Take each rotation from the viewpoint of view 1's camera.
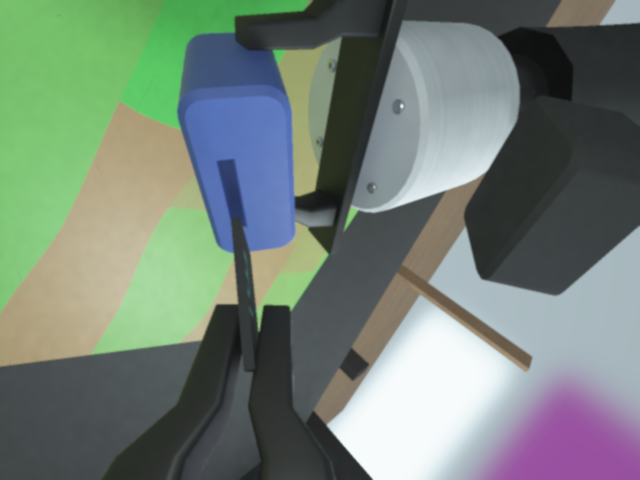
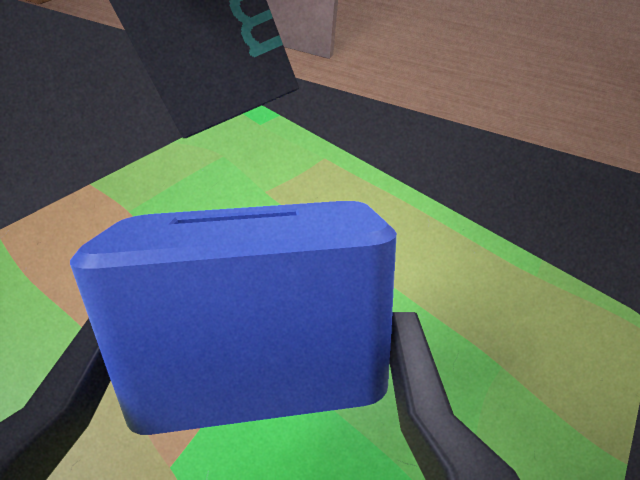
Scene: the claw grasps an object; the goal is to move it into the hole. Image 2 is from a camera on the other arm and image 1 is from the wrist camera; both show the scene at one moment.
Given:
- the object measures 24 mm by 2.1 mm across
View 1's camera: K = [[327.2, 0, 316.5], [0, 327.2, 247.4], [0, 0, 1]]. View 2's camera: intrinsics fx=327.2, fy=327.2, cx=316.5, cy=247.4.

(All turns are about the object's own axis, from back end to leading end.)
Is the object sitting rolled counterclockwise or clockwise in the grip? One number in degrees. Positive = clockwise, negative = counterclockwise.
4.6

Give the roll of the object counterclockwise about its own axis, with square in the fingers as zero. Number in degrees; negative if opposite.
-4.6
